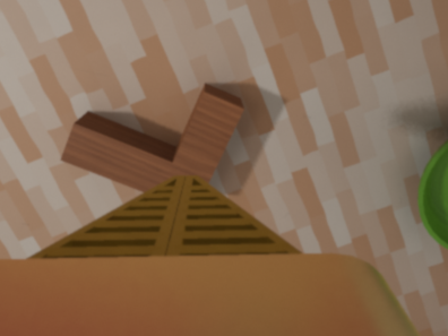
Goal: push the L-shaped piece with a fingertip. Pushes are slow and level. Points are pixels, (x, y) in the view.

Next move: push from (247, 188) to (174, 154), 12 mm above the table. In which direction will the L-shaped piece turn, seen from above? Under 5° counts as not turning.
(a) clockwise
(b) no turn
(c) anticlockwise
b
